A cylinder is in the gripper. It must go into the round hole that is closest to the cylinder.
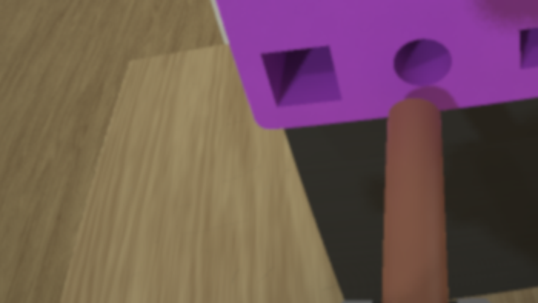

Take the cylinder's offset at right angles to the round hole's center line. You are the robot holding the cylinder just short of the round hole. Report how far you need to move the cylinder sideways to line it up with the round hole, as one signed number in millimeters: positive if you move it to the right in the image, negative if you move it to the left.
+2.8 mm
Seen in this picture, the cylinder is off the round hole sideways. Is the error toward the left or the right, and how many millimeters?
Toward the left, 2.8 mm
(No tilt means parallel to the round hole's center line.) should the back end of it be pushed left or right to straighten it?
right
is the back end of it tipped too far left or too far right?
left
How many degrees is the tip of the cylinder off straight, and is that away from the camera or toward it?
6°, toward the camera
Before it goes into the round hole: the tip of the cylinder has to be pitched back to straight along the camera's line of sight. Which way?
Away from the lens
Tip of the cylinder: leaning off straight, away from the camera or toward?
Toward
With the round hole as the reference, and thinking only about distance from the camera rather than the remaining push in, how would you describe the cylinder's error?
Further from the camera than the target
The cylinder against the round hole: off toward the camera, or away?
away
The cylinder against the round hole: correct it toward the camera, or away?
toward the camera
